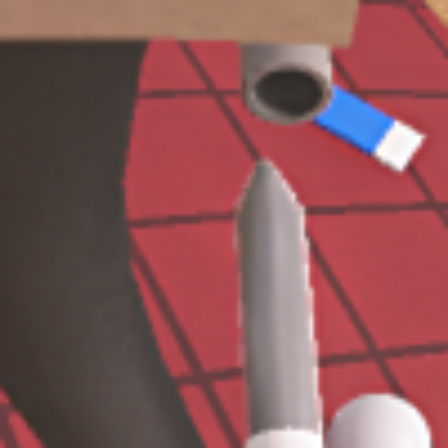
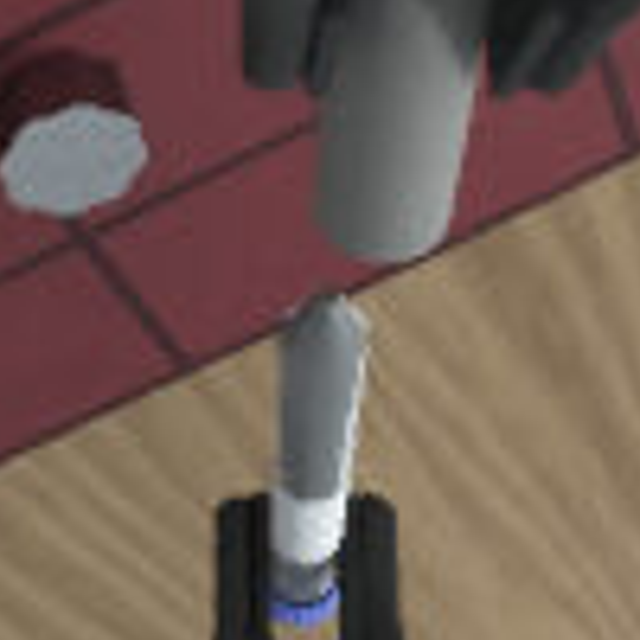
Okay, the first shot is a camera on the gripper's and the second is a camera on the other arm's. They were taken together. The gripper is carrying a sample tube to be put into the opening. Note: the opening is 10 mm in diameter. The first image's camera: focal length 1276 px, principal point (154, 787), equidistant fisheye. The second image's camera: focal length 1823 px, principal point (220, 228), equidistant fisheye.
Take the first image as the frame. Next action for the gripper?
Swing the sample tube's tail end 6° nearer to the camera, pivoting on its leading end. Shift the sample tube 3.9 mm to the right. Then guide it straight in.
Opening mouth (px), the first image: (287, 94)
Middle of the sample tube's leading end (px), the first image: (263, 164)
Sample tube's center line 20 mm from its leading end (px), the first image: (272, 285)
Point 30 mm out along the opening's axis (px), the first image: (299, 249)
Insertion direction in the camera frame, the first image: [0.01, -0.96, 0.28]
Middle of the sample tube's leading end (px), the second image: (327, 295)
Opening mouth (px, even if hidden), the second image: (380, 208)
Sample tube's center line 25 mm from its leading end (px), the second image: (317, 402)
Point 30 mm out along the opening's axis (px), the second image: (354, 378)
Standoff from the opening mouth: 14.6 mm
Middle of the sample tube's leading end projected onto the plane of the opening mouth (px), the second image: (337, 207)
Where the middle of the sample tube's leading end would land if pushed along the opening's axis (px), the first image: (259, 93)
